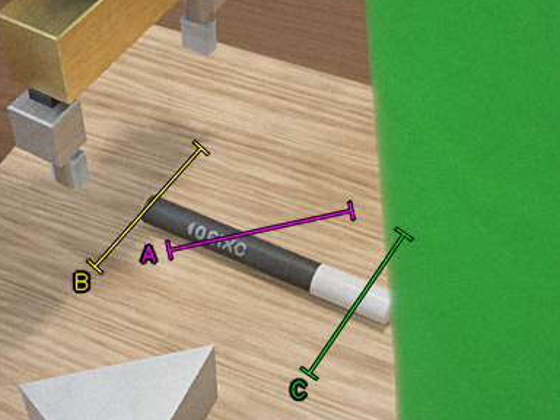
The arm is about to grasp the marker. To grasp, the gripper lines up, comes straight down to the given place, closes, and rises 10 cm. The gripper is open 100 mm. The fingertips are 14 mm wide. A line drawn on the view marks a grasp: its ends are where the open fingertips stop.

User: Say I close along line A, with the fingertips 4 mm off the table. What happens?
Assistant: It's held firmly, and lifts cleanly.
